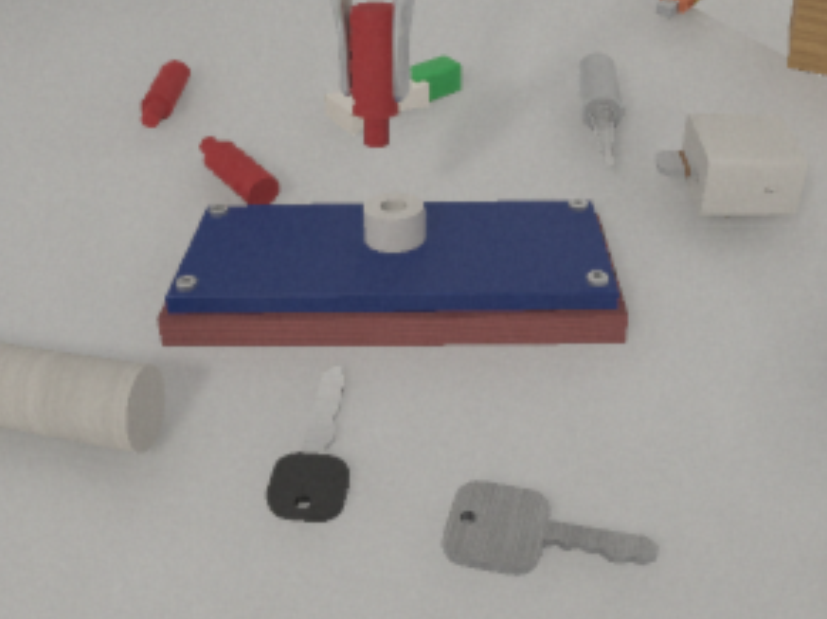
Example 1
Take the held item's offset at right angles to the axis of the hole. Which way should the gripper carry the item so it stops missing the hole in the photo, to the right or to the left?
It should carry it to the right.

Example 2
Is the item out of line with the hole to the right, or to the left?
left

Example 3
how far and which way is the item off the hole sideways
4.1 mm left

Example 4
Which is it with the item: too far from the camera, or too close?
Too far from the camera, 5.3 mm.

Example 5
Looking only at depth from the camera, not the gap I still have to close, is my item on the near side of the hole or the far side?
It's on the far side.
